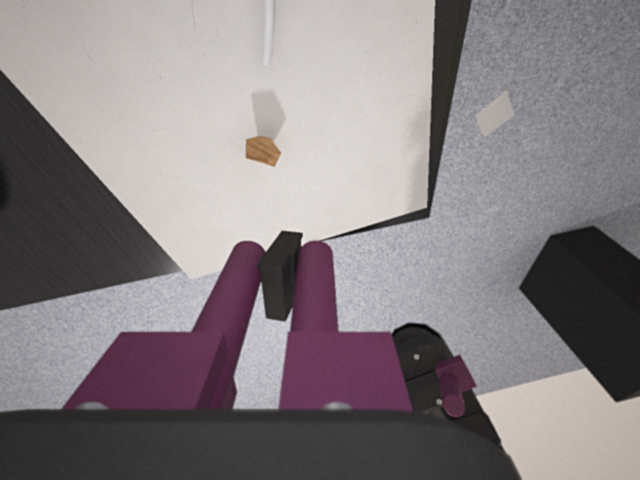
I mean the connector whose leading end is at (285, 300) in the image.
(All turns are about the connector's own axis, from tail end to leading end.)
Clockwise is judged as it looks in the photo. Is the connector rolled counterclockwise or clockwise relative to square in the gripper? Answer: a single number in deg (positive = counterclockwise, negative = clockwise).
-13

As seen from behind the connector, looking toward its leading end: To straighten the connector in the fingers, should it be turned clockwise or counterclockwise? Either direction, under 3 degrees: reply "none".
Counterclockwise

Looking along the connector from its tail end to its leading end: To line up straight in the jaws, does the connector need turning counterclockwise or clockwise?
Counterclockwise

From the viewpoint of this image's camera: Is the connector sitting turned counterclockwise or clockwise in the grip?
Clockwise
